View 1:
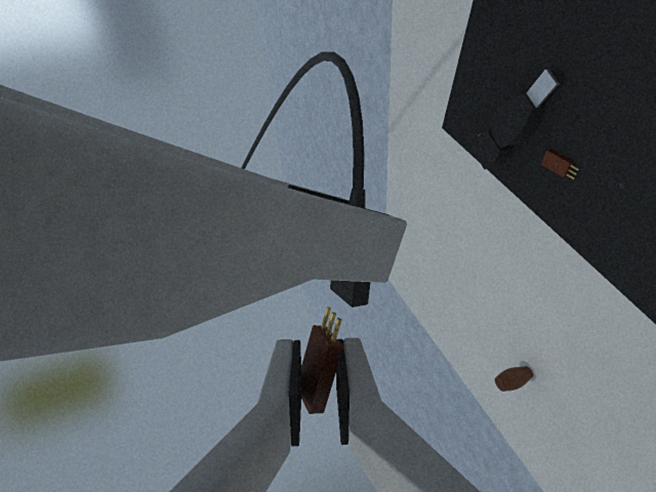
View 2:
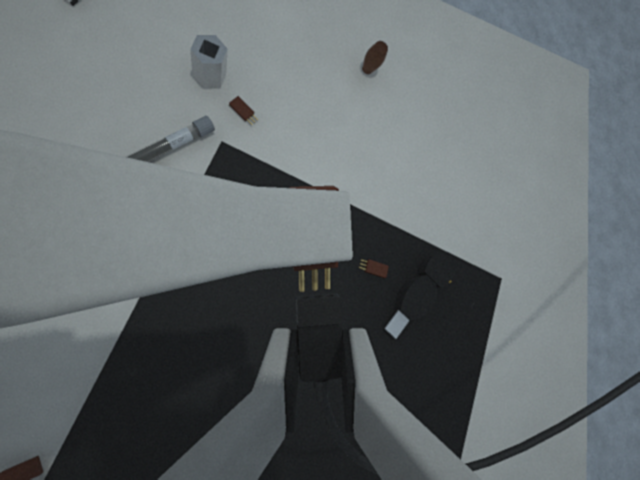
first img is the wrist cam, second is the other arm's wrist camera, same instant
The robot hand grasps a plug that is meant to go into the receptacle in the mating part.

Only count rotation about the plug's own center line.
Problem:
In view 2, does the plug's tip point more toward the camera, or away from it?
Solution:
away

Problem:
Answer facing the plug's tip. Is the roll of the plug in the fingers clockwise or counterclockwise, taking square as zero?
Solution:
counterclockwise
